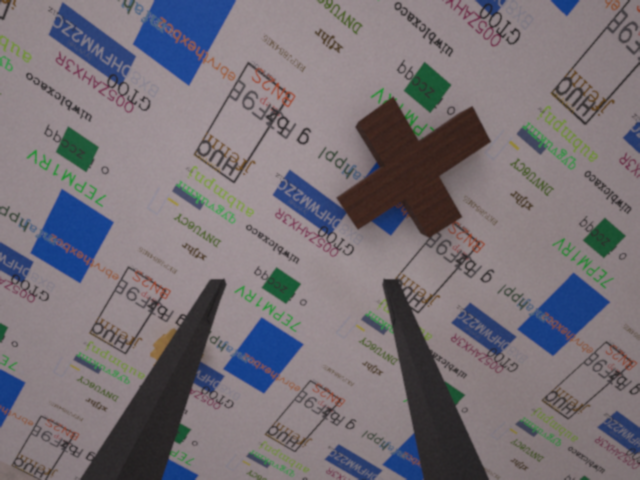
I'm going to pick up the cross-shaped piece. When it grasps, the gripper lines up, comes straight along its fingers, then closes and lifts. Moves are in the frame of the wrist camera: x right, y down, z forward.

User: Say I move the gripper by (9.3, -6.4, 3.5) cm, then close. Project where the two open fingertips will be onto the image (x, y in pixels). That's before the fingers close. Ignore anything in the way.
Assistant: (378, 180) and (504, 180)

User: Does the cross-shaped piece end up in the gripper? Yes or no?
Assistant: No

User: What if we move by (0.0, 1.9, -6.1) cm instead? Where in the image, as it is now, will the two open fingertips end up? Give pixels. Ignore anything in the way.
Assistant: (155, 371) and (430, 373)

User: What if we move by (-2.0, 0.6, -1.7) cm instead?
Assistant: (171, 299) and (349, 299)
